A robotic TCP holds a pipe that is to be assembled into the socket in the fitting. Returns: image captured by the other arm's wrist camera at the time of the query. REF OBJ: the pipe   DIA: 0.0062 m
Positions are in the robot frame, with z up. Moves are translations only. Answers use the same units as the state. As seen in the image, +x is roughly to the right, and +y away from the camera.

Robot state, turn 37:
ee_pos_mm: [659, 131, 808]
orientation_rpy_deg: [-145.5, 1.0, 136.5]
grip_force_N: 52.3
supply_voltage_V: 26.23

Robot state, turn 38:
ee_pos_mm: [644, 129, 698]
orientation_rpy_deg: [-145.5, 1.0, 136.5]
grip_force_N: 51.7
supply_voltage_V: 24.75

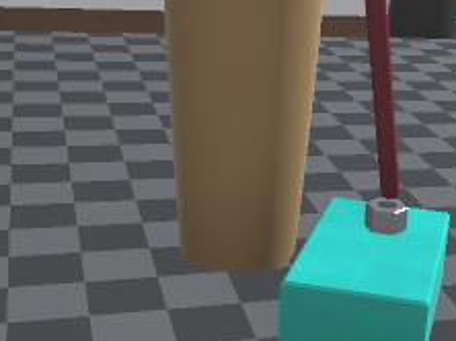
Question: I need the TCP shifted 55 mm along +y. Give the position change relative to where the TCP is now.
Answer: [0, 55, 0]
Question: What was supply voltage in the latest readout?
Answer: 24.75 V
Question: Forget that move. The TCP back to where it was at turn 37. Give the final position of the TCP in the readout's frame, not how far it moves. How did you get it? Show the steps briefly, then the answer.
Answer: Now at [644, 129, 698]
Move by [15, 2, 110]
x: 644 + 15 = 659
y: 129 + 2 = 131
z: 698 + 110 = 808
Final answer: [659, 131, 808]
